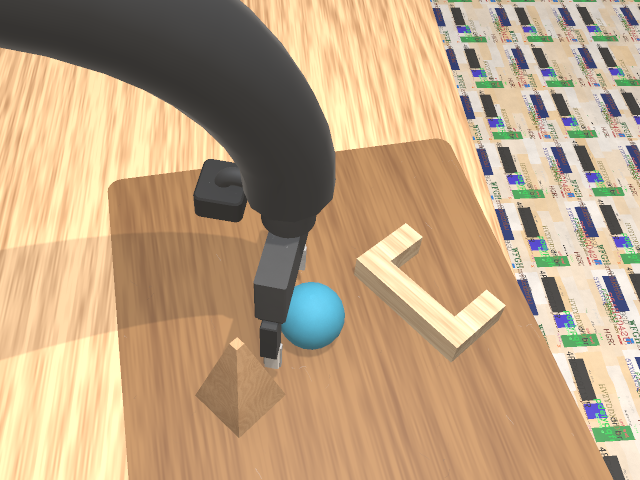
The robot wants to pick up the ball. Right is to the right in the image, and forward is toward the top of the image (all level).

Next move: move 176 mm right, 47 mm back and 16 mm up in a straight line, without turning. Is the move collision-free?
Yes
